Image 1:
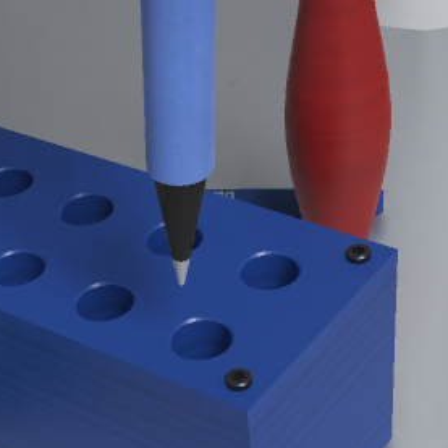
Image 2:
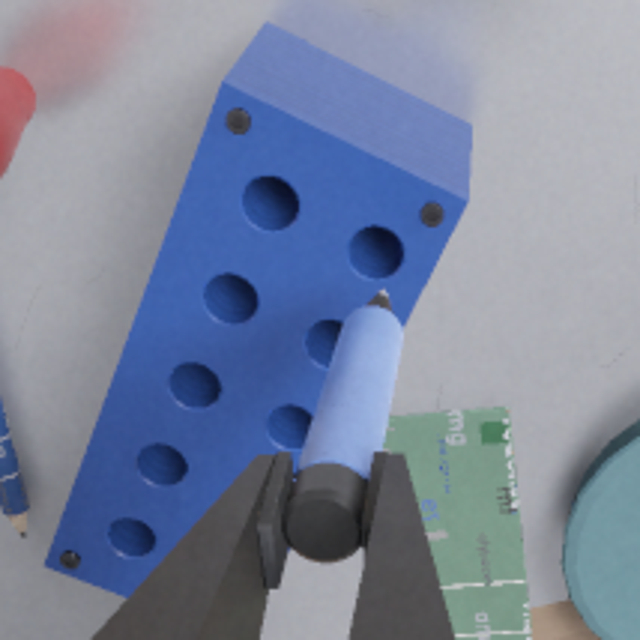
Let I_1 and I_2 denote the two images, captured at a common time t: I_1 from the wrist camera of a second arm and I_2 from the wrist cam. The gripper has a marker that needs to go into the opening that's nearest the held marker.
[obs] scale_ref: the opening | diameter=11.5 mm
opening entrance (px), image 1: [201, 338]
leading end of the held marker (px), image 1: [181, 283]
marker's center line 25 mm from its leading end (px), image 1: [179, 160]
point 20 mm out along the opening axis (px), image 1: [191, 250]
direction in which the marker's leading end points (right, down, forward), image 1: [0.06, 0.68, 0.73]
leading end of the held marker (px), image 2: [383, 291]
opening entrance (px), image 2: [375, 253]
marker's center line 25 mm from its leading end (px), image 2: [371, 337]
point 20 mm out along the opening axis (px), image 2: [366, 293]
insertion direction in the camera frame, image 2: [0.04, -0.56, 0.83]
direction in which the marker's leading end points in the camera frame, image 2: [0.04, -0.48, 0.88]
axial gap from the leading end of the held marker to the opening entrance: 0.015 m
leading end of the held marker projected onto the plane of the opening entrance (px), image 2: [389, 262]
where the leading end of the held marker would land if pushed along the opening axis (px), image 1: [189, 347]

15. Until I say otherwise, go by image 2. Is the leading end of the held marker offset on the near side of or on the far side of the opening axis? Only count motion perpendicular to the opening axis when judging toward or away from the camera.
far side

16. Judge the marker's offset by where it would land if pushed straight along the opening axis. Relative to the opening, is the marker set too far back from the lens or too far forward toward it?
Too far back from the lens, 1 mm.

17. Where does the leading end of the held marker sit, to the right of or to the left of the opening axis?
right

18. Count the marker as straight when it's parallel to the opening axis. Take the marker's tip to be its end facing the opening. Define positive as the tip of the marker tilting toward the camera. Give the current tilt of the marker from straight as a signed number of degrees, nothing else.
-5

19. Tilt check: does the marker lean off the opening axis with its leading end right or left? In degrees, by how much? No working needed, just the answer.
1° right

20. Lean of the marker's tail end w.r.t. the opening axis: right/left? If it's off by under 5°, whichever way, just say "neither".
neither

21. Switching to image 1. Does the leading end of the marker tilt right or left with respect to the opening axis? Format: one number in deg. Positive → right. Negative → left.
-5
